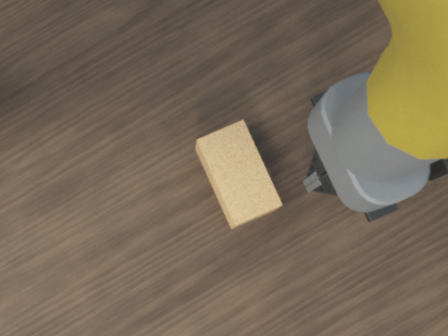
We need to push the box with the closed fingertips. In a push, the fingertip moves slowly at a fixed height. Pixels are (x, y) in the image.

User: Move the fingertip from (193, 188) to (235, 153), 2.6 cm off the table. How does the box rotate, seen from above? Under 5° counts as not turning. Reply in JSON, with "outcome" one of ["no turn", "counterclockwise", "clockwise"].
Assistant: {"outcome": "clockwise"}
